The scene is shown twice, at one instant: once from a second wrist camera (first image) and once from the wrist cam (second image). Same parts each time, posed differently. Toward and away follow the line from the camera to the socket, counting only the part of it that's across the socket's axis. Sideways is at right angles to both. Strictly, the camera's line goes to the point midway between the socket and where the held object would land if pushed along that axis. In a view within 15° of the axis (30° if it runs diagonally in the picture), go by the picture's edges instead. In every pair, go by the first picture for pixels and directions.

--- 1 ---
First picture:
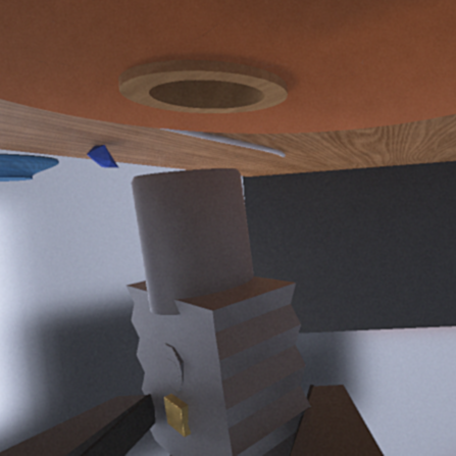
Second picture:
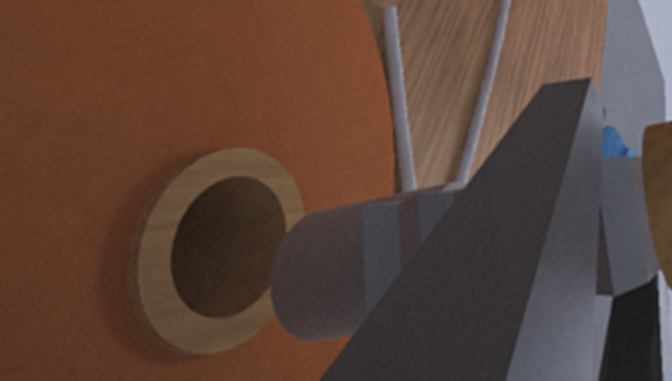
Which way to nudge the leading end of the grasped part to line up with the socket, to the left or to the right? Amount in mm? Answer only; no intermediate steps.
Right, 5.7 mm

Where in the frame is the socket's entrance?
[209, 96]

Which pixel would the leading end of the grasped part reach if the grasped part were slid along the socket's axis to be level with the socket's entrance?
[180, 90]

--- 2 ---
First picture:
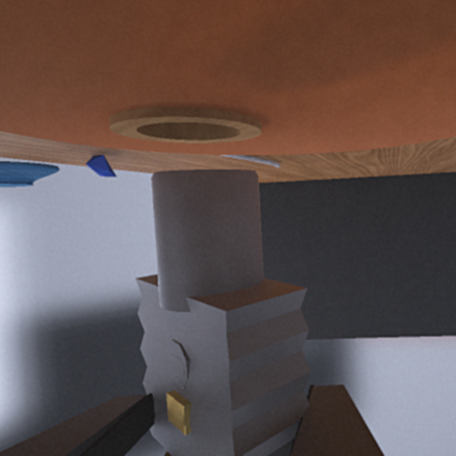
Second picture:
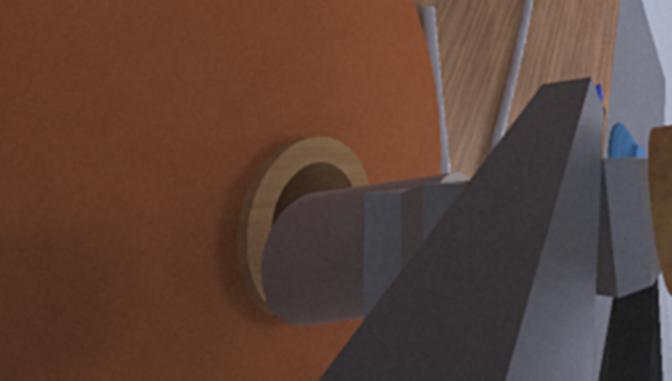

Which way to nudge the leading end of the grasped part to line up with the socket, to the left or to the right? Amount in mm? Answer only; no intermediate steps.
Left, 2.7 mm

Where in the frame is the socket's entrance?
[191, 132]

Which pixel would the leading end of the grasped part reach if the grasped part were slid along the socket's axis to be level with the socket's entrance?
[203, 117]
